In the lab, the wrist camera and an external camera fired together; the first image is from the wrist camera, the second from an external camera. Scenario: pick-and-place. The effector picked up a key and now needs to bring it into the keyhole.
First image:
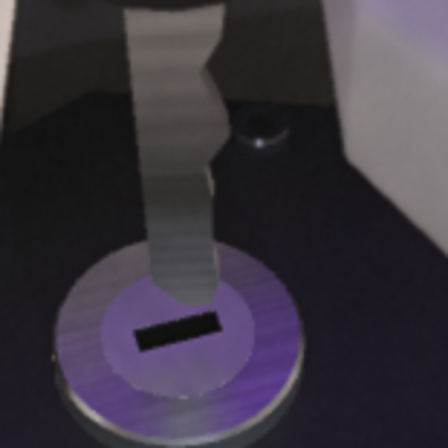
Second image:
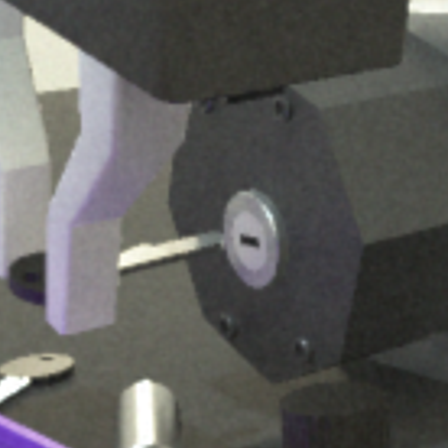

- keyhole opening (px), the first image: (177, 331)
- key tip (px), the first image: (198, 294)
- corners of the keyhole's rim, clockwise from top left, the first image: (132, 330), (214, 309), (223, 331), (139, 352)
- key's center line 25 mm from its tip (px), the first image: (181, 69)
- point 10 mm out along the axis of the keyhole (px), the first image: (176, 251)
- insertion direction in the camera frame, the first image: [0.01, 0.82, 0.57]
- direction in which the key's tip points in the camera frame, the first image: [0.06, 0.81, 0.58]
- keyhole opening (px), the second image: (249, 241)
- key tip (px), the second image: (221, 238)
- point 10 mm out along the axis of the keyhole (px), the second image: (211, 250)
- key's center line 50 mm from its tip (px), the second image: (18, 287)
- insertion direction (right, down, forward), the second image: [0.82, -0.21, 0.53]
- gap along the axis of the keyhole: 6.4 mm
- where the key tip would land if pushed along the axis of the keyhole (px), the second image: (245, 232)
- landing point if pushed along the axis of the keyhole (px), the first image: (198, 344)

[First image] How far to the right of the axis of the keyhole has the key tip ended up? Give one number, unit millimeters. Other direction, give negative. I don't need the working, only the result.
1.7

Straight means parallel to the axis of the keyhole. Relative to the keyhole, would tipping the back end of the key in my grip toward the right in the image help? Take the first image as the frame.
Yes

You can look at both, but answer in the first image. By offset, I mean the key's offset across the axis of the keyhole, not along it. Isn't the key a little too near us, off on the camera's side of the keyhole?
Yes

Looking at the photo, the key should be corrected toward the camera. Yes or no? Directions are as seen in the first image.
No

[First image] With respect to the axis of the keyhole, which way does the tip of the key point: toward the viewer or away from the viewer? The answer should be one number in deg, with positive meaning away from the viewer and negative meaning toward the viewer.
1

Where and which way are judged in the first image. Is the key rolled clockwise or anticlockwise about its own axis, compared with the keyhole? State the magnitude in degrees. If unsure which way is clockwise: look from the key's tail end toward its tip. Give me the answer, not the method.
clockwise, 16°

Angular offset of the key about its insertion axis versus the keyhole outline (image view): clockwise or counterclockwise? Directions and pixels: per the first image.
clockwise

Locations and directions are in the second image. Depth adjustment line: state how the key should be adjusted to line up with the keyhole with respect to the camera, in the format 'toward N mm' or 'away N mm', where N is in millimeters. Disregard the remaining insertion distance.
toward 0.8 mm

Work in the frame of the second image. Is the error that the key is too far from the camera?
Yes
